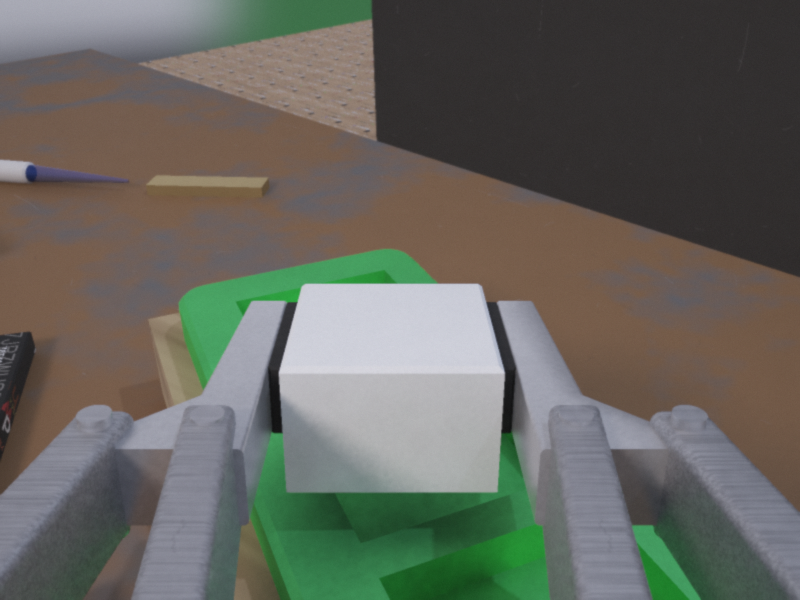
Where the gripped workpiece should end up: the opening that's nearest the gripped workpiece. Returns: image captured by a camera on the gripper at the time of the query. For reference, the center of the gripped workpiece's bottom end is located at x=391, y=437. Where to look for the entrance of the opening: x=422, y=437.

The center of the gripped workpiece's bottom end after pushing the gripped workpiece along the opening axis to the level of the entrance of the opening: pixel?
x=392, y=462
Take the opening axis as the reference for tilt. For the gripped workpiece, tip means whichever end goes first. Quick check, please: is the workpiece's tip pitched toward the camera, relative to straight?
Yes
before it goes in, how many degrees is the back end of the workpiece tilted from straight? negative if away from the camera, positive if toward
-5°
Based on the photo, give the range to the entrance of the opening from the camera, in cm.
15.9 cm
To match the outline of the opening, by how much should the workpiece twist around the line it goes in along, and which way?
Anticlockwise, 23°.
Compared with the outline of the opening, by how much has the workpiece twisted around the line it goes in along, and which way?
Clockwise, 23°.
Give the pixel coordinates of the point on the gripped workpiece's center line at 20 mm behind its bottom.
x=391, y=339
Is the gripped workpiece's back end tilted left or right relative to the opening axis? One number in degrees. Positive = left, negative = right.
-1
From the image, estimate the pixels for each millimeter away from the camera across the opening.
3.3
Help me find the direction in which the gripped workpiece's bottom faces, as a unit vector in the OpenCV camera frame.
[0.00, 0.92, 0.39]
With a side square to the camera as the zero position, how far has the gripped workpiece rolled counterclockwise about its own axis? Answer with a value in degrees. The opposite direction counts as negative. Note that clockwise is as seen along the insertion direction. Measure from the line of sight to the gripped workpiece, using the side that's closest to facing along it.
0
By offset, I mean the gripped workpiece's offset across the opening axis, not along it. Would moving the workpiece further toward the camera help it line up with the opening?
No
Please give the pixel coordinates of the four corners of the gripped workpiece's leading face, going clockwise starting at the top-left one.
x=310, y=392, x=473, y=392, x=491, y=493, x=292, y=493
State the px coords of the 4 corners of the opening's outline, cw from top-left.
x=289, y=406, x=467, y=360, x=573, y=473, x=360, y=543
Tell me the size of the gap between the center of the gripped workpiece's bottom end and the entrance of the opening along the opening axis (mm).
5.8 mm
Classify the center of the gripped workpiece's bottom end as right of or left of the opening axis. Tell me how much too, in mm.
Left, 5.7 mm
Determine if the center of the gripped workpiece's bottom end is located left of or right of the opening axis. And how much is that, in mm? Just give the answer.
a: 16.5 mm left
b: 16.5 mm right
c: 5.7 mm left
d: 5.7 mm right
c
